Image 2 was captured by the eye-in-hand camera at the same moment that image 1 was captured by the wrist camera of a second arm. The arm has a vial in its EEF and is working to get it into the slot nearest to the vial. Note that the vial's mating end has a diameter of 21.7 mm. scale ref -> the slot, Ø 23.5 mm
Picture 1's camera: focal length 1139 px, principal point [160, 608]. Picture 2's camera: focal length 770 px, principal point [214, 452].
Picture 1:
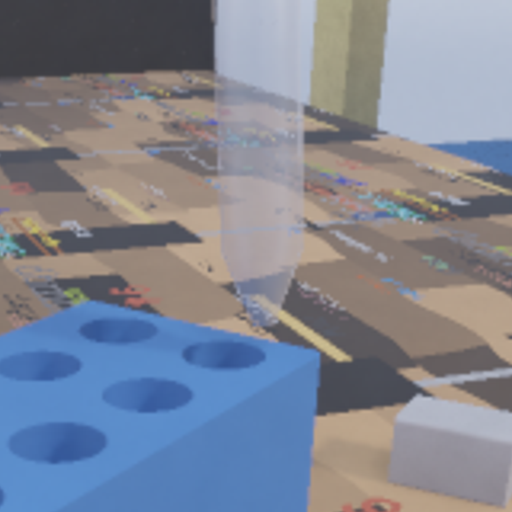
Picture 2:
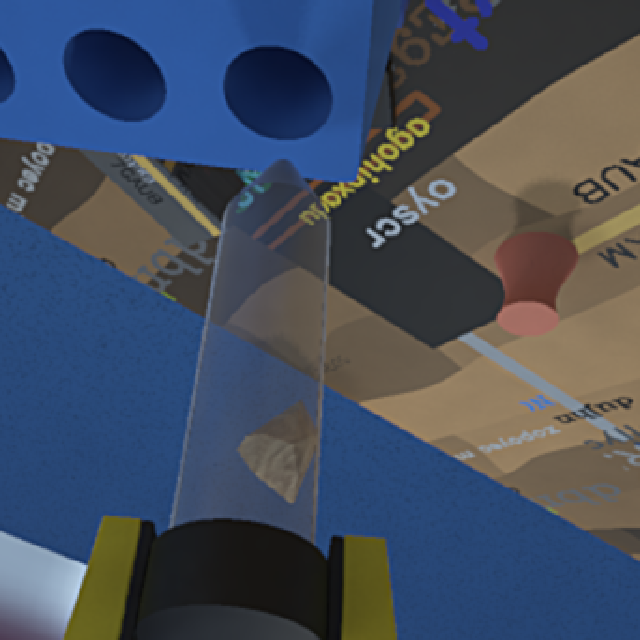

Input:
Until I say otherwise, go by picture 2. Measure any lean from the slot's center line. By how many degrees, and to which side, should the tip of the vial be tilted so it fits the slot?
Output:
6° to the right
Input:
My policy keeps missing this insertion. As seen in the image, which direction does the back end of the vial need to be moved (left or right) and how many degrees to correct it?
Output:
Left, 6 degrees
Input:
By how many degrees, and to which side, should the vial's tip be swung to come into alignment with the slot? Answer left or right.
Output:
6 degrees, right
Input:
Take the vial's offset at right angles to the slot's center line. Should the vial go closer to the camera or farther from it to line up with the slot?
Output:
Closer
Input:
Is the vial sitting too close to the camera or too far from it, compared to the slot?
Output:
Too far
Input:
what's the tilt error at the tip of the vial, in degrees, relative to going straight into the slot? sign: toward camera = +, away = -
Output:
-13°
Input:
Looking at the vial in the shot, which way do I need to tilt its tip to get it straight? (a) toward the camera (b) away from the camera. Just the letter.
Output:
a
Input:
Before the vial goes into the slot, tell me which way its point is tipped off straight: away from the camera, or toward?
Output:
Away
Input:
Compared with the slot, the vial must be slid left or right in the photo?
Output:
Left
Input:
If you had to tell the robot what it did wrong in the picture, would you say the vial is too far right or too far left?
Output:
I'd say it's too far right.
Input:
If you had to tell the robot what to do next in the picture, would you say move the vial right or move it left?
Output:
I'd say move it left.
